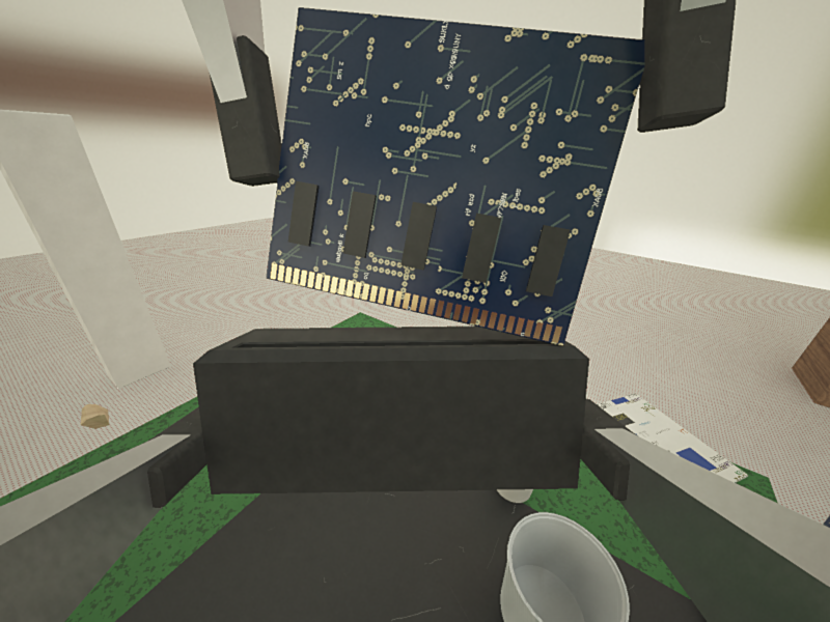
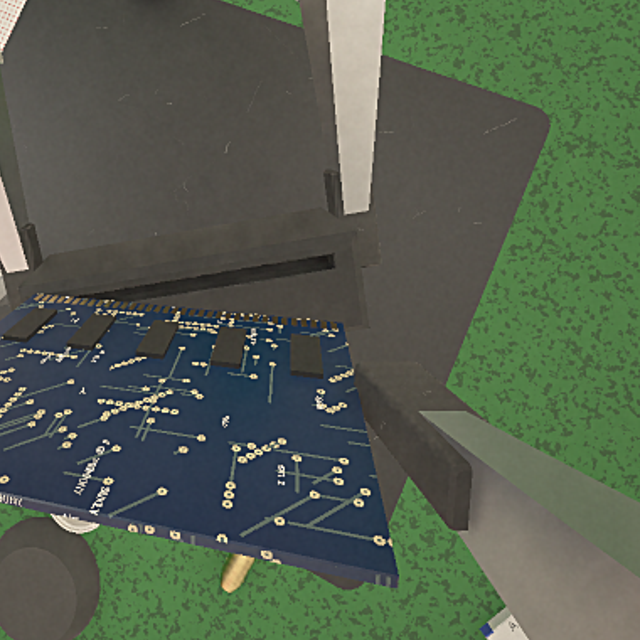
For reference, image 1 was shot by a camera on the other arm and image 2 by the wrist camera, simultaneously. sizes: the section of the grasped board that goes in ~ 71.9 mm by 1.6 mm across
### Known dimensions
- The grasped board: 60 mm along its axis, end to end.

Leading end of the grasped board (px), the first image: (405, 309)
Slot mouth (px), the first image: (399, 343)
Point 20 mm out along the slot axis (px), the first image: (397, 255)
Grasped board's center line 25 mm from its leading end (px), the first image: (426, 201)
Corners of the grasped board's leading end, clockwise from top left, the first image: (271, 279), (274, 279), (554, 343), (556, 344)
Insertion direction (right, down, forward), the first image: [0.01, 0.98, 0.17]
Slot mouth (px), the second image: (180, 286)
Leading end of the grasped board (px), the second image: (176, 309)
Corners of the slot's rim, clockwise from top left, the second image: (33, 303), (333, 254), (335, 269), (37, 317)
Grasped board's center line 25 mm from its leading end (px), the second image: (147, 364)
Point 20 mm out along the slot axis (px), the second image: (180, 318)
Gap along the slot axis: 7 mm
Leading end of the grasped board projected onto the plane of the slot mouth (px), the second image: (177, 298)
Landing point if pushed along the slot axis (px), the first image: (405, 339)

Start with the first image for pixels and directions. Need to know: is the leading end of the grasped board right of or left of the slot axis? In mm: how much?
1 mm right

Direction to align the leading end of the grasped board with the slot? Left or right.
Left

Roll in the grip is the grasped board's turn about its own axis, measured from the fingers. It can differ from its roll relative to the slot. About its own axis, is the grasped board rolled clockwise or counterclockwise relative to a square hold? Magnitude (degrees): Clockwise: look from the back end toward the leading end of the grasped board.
1° counterclockwise

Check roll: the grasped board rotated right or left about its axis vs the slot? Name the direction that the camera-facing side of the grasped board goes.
Left

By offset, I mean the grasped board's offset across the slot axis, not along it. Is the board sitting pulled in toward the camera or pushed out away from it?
Pushed out away from the camera, 3 mm.

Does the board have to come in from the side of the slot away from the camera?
Yes

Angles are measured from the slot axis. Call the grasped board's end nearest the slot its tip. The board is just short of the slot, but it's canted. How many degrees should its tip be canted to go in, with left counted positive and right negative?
-12°

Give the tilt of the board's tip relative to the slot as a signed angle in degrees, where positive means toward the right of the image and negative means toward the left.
-12°

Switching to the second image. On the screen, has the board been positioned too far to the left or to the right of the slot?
It has been positioned too far to the left.

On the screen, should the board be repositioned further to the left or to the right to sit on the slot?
It should be repositioned further to the right.
